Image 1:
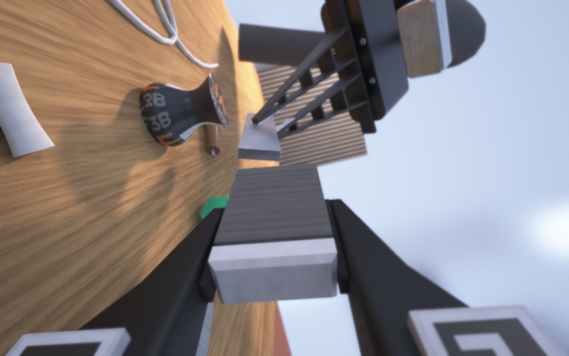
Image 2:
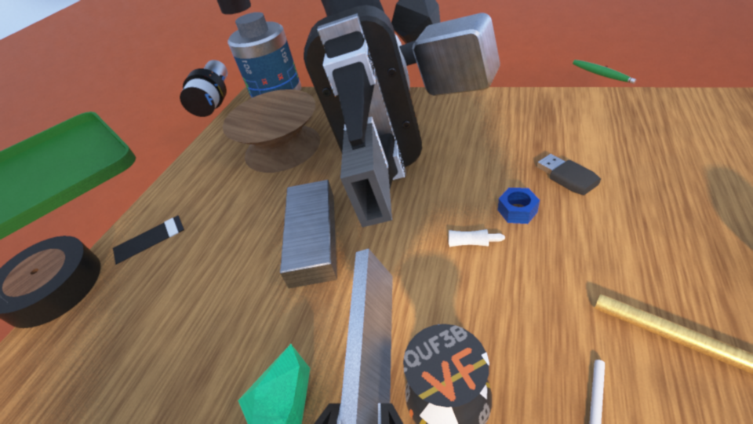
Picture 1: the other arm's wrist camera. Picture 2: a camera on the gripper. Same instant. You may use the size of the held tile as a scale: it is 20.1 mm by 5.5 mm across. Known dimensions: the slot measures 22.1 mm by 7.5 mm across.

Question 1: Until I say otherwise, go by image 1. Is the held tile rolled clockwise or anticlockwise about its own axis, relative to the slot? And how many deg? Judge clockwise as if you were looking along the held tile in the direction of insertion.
11° anticlockwise
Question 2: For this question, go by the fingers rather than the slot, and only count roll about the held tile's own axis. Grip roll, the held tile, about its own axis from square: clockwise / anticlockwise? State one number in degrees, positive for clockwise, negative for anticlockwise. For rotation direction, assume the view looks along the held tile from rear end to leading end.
-28
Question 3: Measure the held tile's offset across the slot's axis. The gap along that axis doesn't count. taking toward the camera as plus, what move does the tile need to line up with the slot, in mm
+2.3 mm
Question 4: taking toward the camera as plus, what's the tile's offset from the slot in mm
-2.3 mm
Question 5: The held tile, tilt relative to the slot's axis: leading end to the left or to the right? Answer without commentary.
right
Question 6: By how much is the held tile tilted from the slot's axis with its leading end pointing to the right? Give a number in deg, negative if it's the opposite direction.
4
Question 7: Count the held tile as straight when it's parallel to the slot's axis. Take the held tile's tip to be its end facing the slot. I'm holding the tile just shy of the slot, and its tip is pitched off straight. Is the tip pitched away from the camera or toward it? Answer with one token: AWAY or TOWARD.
TOWARD
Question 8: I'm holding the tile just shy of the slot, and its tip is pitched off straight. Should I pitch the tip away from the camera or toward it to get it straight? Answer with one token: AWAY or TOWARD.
AWAY
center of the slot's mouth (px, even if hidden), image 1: [278, 182]
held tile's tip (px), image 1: [259, 154]
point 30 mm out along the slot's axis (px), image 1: [279, 151]
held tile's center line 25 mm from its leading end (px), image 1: [259, 140]
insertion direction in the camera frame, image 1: [0.00, 0.48, -0.88]
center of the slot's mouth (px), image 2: [367, 200]
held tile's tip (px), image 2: [374, 264]
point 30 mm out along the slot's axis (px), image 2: [368, 250]
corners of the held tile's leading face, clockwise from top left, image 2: [356, 251], [368, 248], [392, 275], [380, 278]
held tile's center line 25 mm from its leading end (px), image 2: [371, 322]
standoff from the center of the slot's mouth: 28.4 mm
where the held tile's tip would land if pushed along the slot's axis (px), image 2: [373, 216]
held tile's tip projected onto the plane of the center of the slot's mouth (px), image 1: [253, 185]
